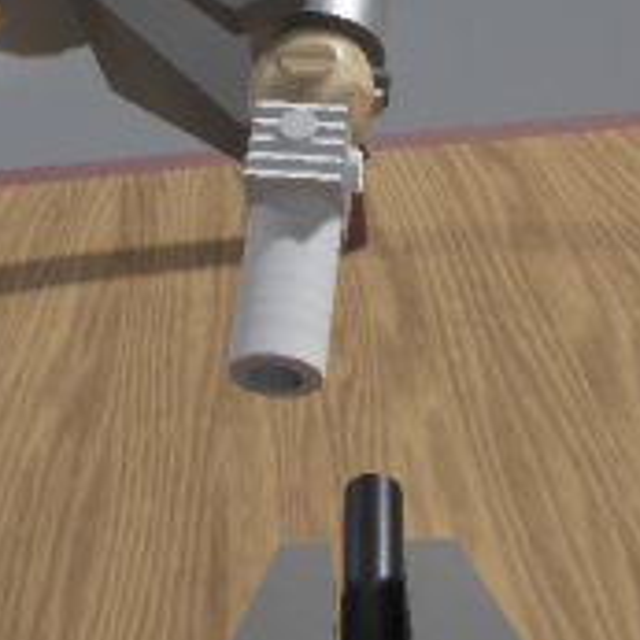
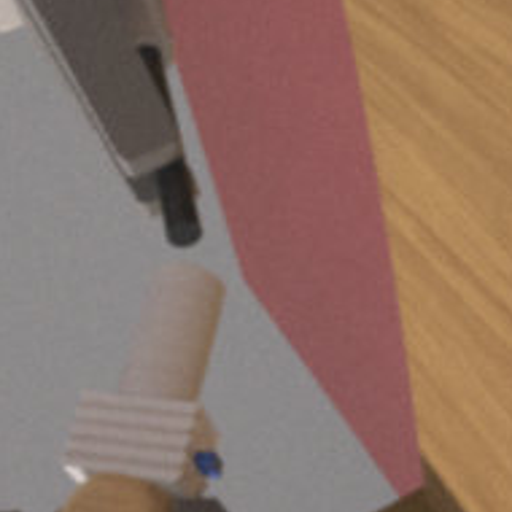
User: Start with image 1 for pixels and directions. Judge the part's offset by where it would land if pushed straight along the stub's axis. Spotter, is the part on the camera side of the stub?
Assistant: No
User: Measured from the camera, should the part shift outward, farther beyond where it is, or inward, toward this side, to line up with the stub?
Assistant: Inward
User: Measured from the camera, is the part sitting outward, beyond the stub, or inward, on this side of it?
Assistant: Outward
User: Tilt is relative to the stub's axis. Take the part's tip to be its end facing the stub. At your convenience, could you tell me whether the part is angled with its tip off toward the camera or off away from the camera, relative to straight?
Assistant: Away
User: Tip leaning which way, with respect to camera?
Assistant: Away from the camera.
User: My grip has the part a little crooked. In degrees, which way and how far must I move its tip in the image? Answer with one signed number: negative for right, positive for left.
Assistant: -4°
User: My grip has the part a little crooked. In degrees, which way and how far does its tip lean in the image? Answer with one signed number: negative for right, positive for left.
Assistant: 4°
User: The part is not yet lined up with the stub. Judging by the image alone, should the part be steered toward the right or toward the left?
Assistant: Toward the right
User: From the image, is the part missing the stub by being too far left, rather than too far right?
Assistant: Yes
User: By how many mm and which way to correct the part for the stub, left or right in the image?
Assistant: 10.3 mm right
